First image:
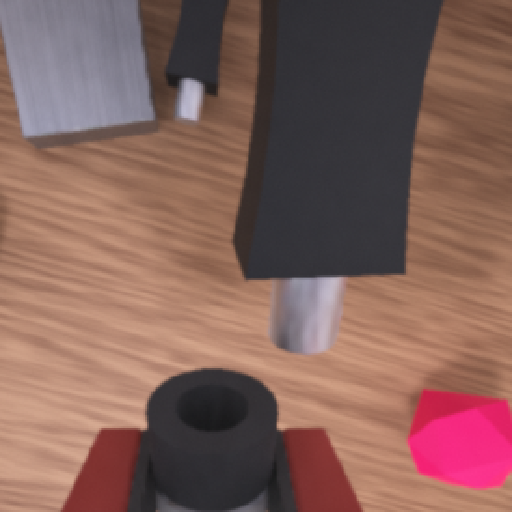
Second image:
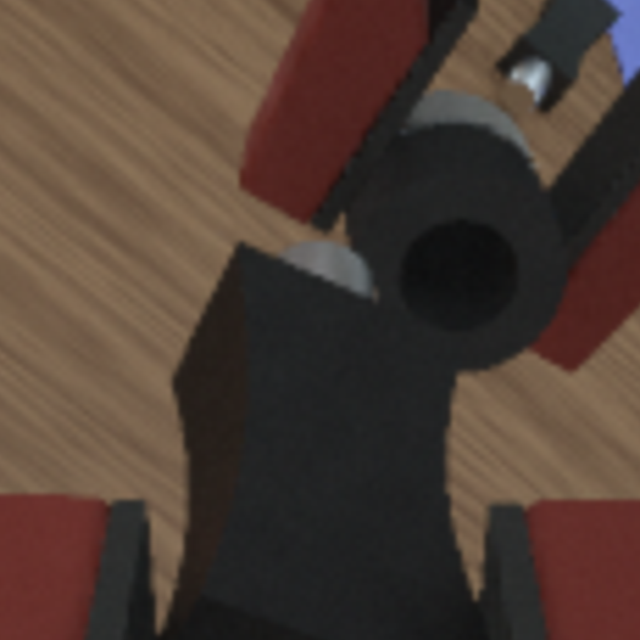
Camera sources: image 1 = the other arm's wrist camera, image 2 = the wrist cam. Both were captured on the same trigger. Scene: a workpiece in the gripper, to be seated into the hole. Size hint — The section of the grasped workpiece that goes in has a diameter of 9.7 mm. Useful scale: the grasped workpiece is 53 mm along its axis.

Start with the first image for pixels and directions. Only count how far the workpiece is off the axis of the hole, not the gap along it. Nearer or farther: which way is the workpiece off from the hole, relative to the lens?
Farther
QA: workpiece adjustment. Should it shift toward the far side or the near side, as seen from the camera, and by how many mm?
Near side, 5.4 mm
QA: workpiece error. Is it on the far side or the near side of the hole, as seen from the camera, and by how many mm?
Far side, 5.4 mm
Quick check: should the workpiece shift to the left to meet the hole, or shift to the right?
It should shift to the left.
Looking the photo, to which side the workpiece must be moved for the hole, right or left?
Left
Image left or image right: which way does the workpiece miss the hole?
Image right
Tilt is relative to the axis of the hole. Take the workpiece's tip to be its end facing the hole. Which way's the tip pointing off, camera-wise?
Toward the camera.
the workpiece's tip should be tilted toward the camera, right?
no
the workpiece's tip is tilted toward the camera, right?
yes
